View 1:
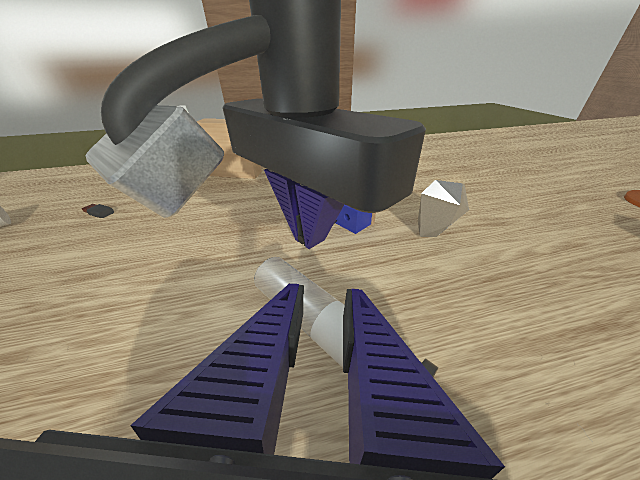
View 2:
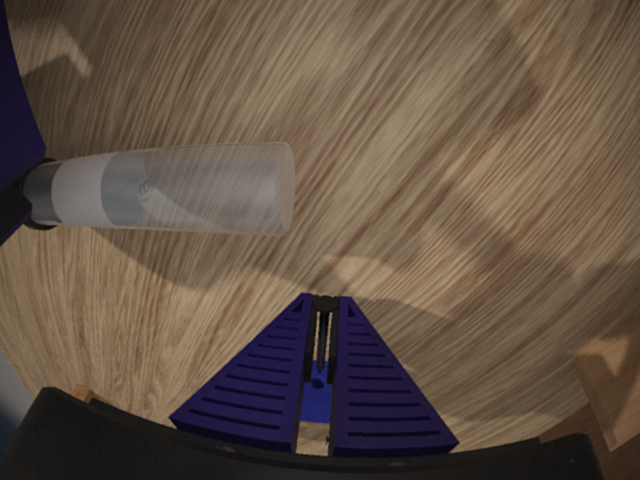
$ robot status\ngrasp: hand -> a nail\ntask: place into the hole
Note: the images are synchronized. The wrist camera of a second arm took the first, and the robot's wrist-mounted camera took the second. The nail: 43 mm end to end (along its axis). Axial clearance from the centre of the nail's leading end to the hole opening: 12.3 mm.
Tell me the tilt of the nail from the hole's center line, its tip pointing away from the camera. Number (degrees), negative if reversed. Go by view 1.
0
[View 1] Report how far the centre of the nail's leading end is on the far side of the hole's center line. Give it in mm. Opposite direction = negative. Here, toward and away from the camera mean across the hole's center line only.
-1.6
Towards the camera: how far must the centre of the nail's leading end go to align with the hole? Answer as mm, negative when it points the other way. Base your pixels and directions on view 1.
-1.6
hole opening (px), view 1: (346, 217)
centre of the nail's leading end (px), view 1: (337, 219)
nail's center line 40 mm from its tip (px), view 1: (303, 238)
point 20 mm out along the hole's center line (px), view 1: (331, 225)
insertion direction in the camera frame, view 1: [0.73, -0.42, 0.54]
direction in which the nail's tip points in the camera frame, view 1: [0.73, -0.42, 0.53]
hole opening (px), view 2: (318, 382)
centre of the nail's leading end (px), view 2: (319, 373)
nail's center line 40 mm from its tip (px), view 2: (325, 308)
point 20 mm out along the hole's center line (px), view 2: (320, 358)
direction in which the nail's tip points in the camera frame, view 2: [-0.05, 0.86, 0.52]
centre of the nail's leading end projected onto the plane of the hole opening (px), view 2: (318, 387)
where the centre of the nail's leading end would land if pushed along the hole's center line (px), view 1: (346, 214)
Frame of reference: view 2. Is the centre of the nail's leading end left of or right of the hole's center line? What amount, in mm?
right, 0.2 mm
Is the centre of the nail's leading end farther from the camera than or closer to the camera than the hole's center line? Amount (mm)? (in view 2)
closer, 2.6 mm
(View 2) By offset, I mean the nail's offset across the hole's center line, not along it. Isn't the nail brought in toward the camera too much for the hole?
Yes
